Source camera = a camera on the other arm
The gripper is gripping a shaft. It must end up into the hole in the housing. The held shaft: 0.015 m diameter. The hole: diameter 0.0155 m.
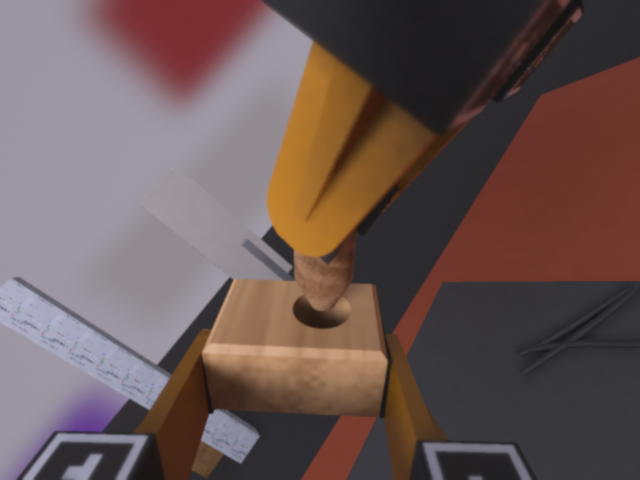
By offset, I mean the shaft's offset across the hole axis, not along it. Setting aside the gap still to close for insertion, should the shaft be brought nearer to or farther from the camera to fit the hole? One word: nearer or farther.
nearer
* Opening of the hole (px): x=322, y=308
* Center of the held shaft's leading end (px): x=322, y=303
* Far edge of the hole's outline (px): x=322, y=290
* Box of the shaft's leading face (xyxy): [310, 295, 335, 311]

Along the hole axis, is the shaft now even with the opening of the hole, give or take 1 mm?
Yes
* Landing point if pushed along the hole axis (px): x=322, y=303
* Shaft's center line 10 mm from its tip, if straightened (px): x=323, y=272
